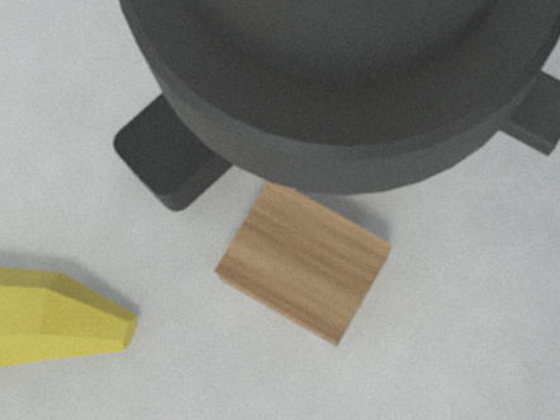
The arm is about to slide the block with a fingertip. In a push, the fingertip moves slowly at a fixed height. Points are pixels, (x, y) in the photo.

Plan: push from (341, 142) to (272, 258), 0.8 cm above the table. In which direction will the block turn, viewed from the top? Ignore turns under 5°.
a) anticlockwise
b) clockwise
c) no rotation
a
